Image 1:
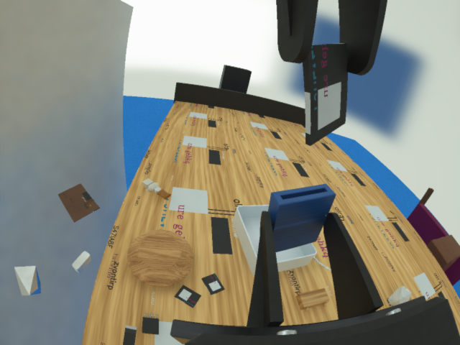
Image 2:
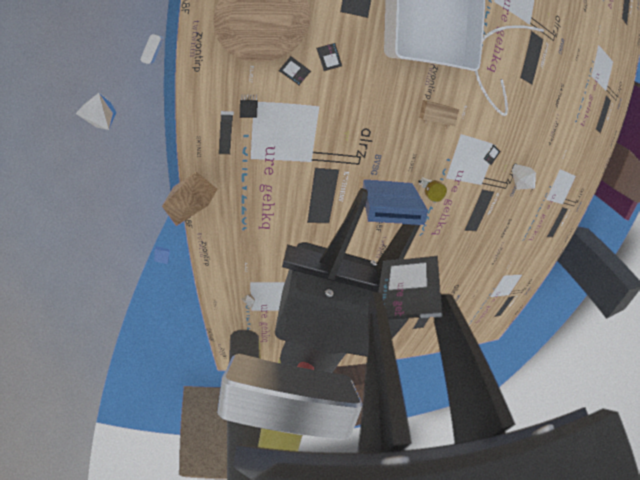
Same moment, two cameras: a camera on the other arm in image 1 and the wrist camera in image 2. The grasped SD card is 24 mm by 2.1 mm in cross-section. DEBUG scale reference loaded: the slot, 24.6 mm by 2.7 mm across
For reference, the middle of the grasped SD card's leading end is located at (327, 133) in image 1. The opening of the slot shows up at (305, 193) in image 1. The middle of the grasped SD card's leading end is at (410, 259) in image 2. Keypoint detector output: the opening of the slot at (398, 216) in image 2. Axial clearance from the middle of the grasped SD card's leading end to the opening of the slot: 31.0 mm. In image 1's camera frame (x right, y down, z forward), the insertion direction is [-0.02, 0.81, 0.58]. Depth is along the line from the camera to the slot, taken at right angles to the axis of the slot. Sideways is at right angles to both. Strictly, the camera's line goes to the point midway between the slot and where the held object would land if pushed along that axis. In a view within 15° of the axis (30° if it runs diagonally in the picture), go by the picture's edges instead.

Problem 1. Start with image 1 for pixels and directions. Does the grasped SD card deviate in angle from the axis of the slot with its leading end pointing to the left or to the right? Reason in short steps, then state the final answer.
Leading end at (327, 133)
30 mm back along its center line: (327, 50)
If it were straight, that would be at (341, 51)
The difference has a component of 13.6 px to the left
At about 3.09 px/mm, that's 13.6 / 3.09 = 4.4 mm
Its tail end leans asin(4.4 / 30) = 8° that way, so its leading end points to the right
Final answer: Right
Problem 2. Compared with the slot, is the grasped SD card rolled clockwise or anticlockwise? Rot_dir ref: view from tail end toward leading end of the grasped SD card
Anticlockwise
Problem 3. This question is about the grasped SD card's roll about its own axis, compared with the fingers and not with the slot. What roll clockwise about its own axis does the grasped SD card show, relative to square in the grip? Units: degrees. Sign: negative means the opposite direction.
-20
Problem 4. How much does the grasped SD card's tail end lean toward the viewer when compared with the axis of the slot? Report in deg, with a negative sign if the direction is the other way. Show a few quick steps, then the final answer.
If it were straight, the grasped SD card would be seen about 72° from end-on
It's seen about 62° from end-on
Its tail end leans 72 - 62 = 10° toward the viewer, so its leading end points away from the viewer
Final answer: 10
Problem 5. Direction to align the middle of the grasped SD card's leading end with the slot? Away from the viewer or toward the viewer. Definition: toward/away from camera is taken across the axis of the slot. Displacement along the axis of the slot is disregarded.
Away
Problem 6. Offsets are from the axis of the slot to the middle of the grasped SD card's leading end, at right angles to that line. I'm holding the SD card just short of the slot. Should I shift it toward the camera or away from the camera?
I should shift it away from the camera.
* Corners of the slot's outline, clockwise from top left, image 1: (280, 195), (324, 187), (327, 190), (282, 199)
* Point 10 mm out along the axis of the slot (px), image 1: (310, 174)
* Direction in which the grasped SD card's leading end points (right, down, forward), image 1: [0.19, 0.75, 0.64]
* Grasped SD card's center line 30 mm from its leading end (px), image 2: (408, 312)
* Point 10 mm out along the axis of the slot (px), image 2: (402, 226)
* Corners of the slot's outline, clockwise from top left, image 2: (375, 212), (421, 215), (420, 220), (374, 217)
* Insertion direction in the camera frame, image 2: [0.03, -0.60, 0.80]
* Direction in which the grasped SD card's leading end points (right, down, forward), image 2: [0.25, -0.60, 0.76]
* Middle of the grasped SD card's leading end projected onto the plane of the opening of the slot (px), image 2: (397, 222)
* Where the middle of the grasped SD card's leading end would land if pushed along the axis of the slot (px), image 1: (310, 198)
